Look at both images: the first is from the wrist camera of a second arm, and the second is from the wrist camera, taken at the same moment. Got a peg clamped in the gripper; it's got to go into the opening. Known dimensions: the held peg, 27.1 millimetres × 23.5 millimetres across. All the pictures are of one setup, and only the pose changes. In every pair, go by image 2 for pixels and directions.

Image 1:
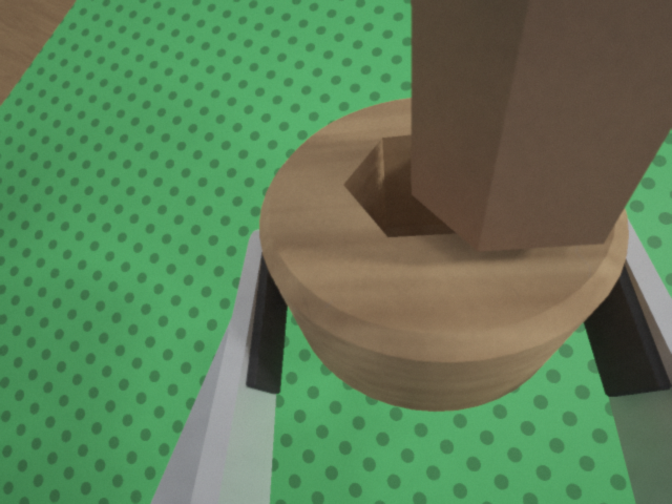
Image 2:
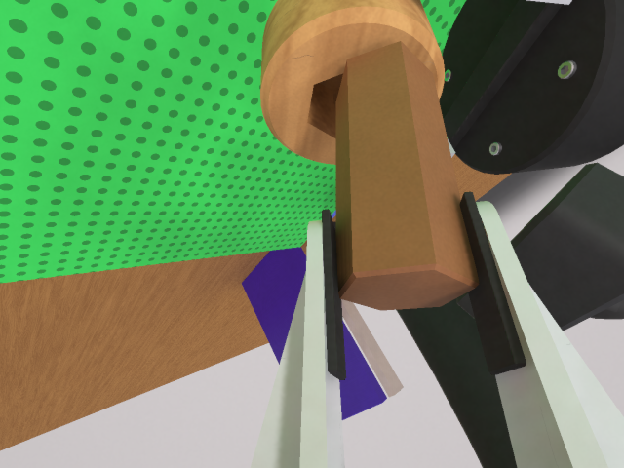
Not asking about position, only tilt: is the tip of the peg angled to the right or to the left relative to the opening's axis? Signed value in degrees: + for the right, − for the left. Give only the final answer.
5

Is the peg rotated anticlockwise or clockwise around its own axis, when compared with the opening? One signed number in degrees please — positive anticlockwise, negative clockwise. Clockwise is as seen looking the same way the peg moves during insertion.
0

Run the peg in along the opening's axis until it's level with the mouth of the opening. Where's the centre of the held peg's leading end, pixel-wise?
(380, 80)

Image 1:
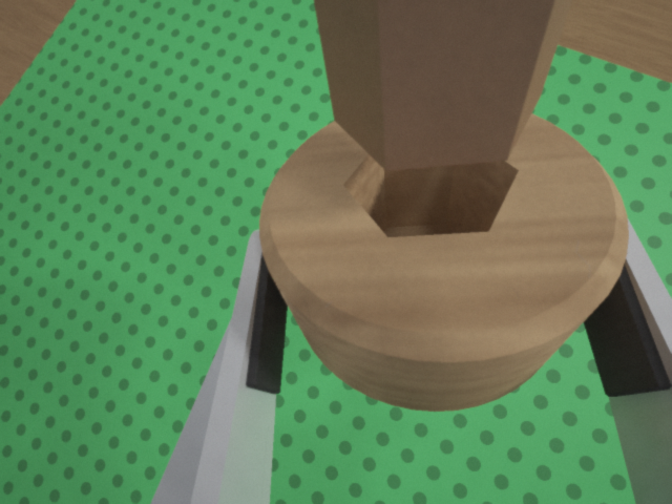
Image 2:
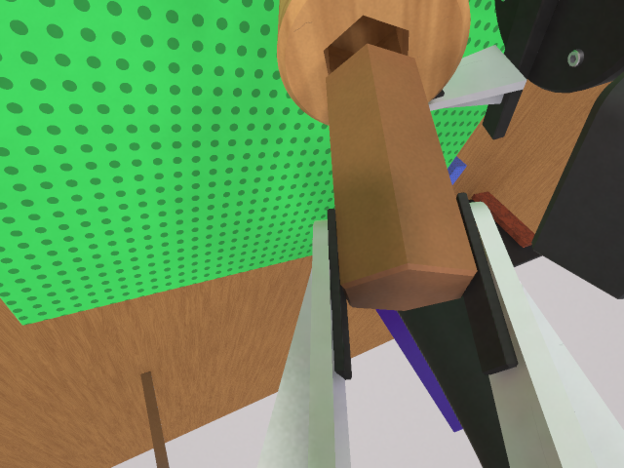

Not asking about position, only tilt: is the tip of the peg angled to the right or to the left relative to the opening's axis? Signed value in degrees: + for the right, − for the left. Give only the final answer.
0

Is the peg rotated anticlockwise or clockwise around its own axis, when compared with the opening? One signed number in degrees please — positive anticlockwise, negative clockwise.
0

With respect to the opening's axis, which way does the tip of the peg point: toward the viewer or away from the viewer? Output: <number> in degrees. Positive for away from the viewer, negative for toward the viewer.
0

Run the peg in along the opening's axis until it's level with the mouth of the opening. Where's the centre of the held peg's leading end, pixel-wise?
(366, 63)

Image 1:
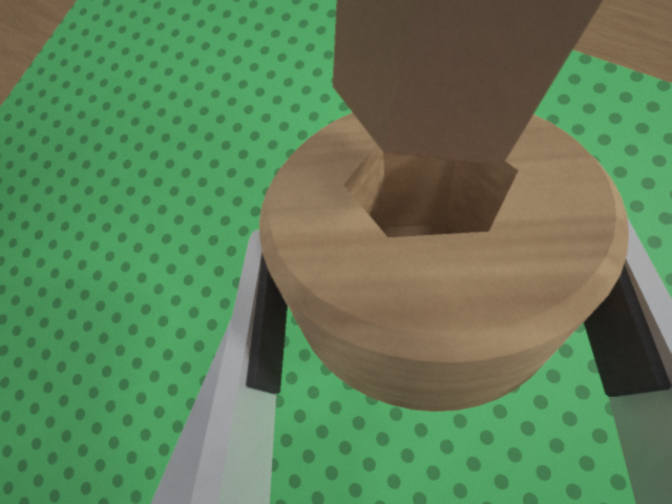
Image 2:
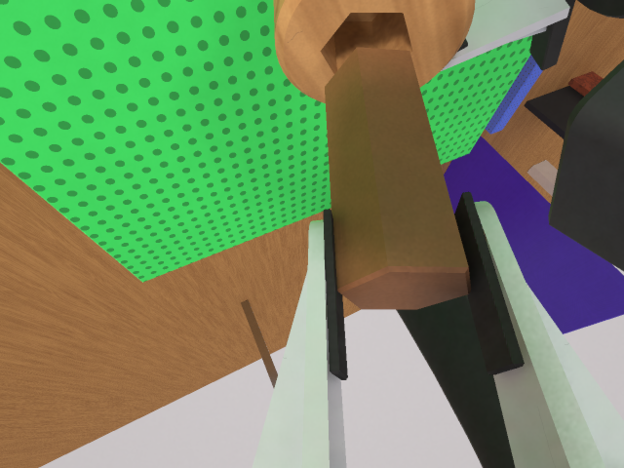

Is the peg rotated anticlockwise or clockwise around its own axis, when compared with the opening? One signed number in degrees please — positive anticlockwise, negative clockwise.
-2

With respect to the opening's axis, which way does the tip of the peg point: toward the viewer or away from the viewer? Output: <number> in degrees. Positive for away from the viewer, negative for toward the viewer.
12

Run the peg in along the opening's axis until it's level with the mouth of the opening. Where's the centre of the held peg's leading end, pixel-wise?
(367, 51)

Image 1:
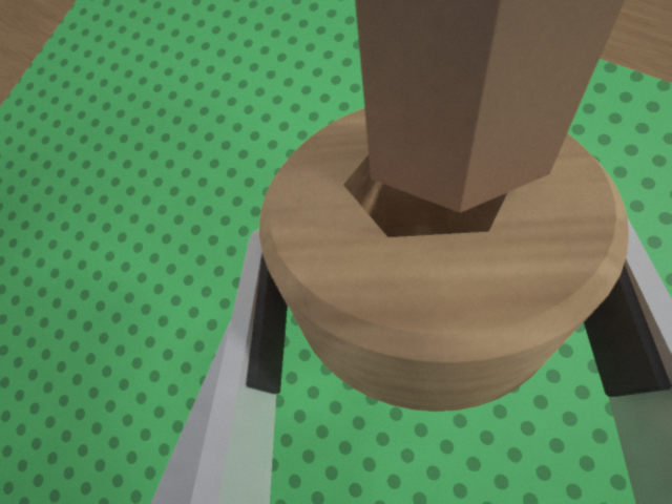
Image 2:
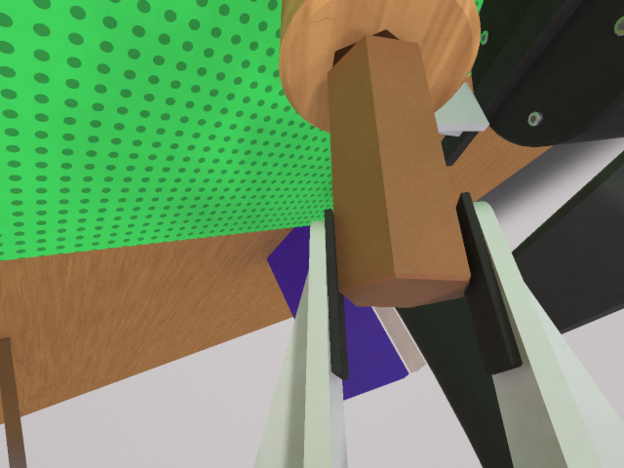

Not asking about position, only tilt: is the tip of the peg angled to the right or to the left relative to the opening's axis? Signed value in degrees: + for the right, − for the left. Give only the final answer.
0

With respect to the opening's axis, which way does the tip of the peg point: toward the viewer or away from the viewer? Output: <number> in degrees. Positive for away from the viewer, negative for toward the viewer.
0

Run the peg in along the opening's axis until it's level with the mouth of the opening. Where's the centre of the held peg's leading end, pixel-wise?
(373, 66)
